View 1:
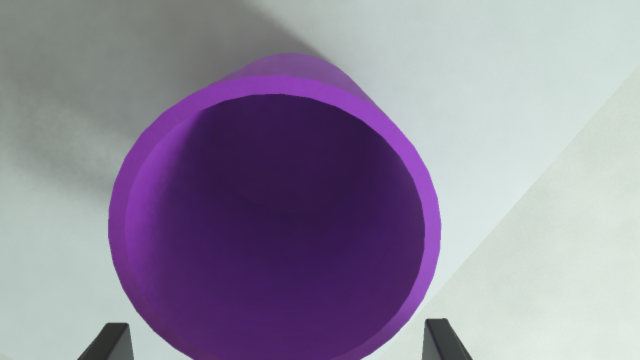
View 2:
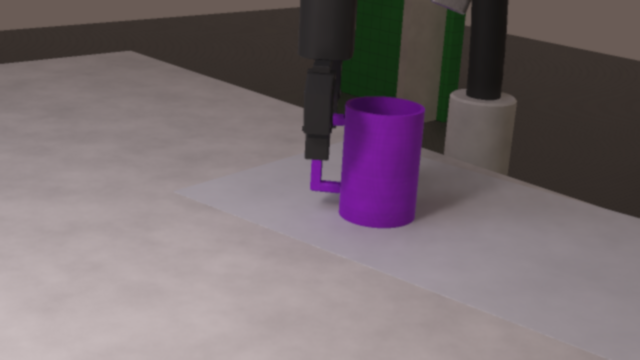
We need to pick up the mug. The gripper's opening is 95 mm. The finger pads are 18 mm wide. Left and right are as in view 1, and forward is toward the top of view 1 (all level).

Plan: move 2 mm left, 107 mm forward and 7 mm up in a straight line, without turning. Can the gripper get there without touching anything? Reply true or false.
true
